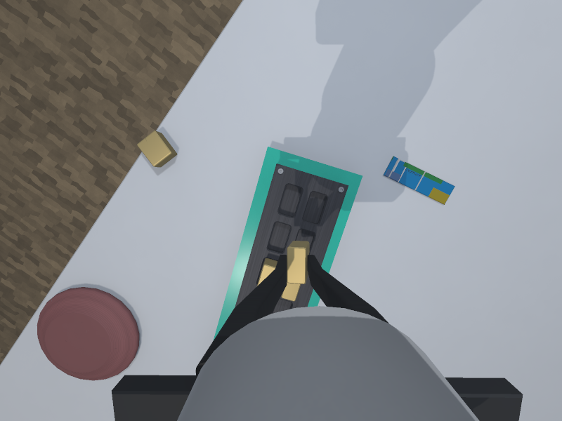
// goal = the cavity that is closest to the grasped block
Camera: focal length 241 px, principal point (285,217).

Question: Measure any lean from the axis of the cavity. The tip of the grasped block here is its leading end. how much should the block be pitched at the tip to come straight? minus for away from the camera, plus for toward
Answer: +5°
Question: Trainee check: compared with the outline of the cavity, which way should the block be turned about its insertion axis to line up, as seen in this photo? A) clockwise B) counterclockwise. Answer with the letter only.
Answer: A
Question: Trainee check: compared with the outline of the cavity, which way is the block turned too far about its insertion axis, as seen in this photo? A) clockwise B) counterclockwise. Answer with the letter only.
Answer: B
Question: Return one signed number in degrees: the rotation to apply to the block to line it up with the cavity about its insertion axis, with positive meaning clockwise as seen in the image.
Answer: 17
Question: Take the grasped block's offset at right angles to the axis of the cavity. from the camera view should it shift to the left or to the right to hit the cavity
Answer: to the right
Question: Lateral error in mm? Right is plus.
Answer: -4.1 mm
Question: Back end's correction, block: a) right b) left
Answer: a
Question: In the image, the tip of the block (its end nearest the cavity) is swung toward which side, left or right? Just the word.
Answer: right
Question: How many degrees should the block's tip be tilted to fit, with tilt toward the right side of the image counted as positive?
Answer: -10°
